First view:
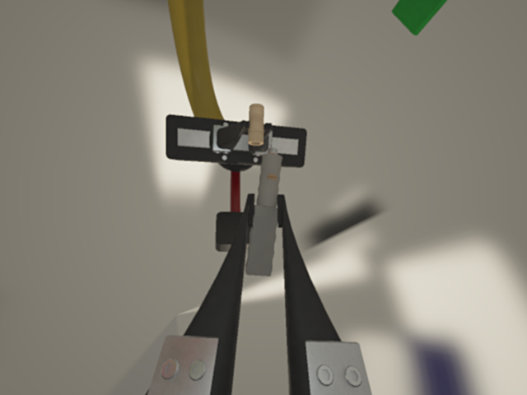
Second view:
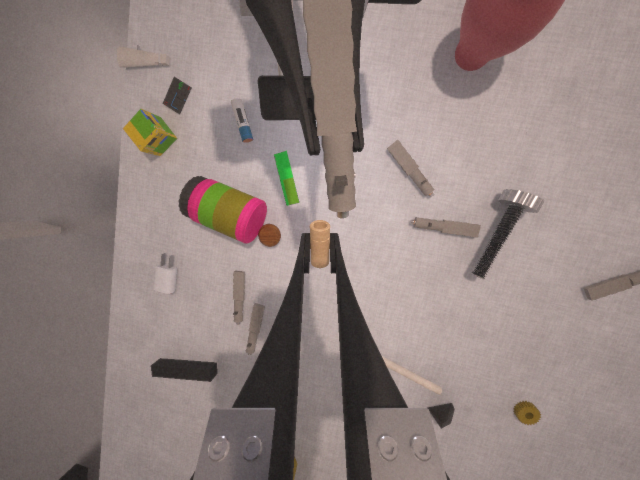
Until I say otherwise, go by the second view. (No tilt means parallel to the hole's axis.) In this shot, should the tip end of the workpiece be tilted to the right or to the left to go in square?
It should be tilted to the left.
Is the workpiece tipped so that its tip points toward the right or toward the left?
Its tip points toward the right.
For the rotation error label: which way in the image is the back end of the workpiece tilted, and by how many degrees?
Left, 7°
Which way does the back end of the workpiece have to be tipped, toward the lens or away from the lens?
Toward the lens
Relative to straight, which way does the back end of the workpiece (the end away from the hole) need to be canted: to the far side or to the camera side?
Camera side
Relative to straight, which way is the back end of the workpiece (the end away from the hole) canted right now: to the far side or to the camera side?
Far side
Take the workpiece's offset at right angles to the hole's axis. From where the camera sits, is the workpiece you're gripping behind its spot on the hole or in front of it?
Behind
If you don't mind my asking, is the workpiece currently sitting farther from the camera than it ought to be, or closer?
farther
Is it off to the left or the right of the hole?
right
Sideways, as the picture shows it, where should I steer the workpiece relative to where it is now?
Further left
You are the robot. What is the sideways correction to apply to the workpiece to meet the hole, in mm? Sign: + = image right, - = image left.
-11 mm
